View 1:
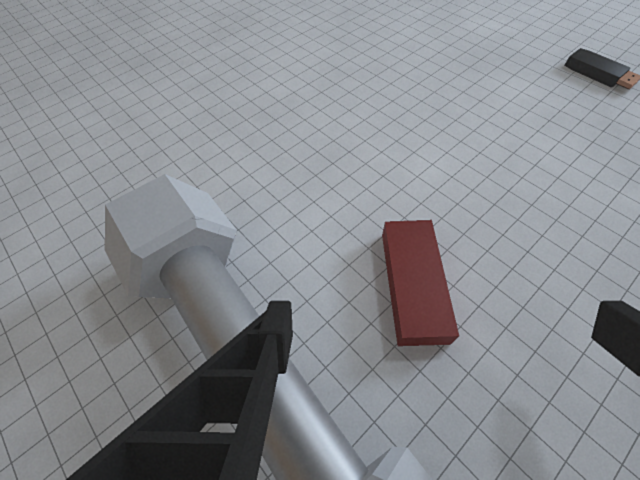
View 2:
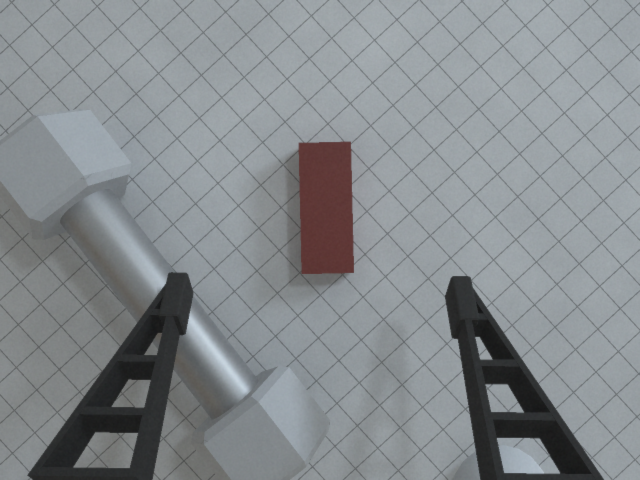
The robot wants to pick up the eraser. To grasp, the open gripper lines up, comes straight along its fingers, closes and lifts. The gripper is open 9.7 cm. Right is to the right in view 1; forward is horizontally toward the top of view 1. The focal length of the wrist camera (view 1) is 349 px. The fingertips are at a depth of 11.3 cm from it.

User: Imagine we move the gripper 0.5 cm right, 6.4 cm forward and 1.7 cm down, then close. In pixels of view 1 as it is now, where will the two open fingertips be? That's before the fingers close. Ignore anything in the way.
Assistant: (312, 199) and (524, 197)

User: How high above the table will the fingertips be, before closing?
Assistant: 2.3 cm

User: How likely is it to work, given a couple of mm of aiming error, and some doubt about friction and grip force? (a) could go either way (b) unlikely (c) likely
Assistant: b

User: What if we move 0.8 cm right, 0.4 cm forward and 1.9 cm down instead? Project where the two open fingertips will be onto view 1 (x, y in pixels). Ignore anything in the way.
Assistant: (319, 326) and (581, 327)
